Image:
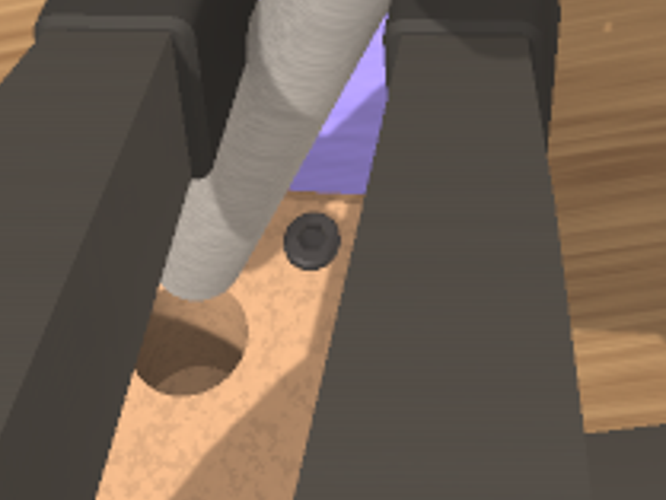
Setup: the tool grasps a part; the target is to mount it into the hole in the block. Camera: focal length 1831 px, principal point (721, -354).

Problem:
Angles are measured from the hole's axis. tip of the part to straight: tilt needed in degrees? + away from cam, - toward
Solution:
-6°
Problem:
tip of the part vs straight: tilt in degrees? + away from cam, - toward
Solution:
+6°
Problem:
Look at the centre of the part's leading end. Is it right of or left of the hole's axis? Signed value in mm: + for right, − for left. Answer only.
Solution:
+1.3
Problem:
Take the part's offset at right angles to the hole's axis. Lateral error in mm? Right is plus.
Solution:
1.3 mm
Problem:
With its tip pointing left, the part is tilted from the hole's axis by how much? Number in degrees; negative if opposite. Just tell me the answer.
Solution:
+10
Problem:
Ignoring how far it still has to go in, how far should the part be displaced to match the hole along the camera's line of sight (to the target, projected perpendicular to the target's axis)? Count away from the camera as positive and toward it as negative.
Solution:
-3.9 mm
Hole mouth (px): (188, 337)
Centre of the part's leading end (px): (198, 254)
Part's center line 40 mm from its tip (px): (294, 60)
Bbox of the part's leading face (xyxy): [151, 208, 245, 300]
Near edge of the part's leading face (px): (201, 300)
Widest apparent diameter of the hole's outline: 124 px
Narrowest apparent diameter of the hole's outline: 110 px
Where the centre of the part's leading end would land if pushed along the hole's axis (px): (201, 290)
